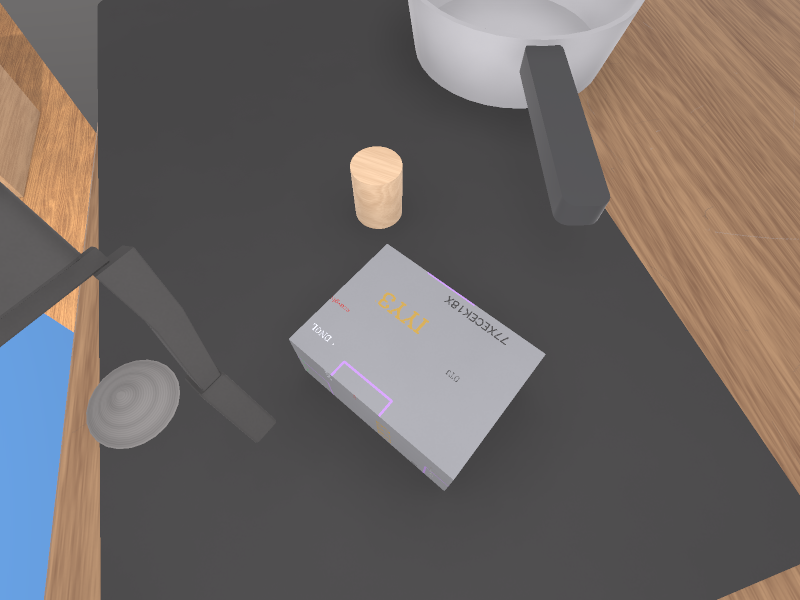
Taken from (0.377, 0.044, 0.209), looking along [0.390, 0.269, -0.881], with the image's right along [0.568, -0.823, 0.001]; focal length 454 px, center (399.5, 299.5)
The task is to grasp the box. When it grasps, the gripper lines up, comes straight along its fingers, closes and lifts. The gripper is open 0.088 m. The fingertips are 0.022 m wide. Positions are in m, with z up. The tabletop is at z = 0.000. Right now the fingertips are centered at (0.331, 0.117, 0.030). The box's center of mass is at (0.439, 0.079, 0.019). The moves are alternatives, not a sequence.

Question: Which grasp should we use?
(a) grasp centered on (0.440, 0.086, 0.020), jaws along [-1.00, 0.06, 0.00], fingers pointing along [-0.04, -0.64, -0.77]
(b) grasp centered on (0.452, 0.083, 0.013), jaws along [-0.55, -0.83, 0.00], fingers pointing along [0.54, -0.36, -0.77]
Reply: (a)

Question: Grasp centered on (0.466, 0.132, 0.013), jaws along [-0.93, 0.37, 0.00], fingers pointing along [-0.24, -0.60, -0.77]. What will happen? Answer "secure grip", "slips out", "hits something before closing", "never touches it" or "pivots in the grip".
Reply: hits something before closing

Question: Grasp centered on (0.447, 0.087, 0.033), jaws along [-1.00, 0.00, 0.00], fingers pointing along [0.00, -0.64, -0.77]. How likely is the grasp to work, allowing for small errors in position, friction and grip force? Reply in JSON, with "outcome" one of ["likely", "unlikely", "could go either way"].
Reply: {"outcome": "likely"}
